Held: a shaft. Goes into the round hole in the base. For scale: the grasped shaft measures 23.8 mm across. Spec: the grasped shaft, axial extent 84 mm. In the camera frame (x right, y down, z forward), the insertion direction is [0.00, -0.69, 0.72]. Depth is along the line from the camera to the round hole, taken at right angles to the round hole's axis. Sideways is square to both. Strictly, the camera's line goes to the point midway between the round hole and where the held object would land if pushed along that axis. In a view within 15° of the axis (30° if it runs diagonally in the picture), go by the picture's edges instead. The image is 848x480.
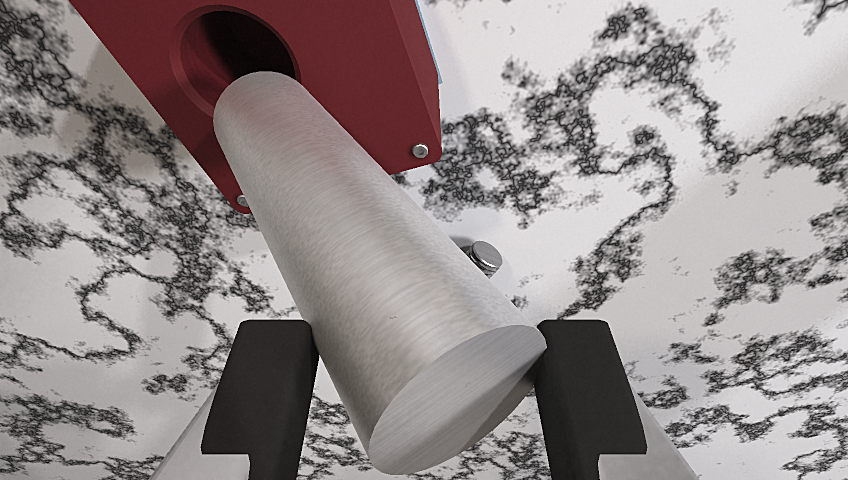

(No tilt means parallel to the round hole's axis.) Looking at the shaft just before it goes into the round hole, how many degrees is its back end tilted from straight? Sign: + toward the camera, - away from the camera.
+22°
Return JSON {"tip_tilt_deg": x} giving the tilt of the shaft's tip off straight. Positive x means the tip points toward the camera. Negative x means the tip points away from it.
{"tip_tilt_deg": -22}
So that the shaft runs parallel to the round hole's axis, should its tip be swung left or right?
Right
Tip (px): (267, 122)
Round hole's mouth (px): (237, 73)
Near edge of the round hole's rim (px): (261, 27)
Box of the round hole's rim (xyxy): [177, 13, 293, 123]
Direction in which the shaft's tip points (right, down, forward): [-0.49, -0.55, 0.67]
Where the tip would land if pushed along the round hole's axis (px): (279, 99)
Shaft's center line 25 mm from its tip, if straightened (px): (236, 186)
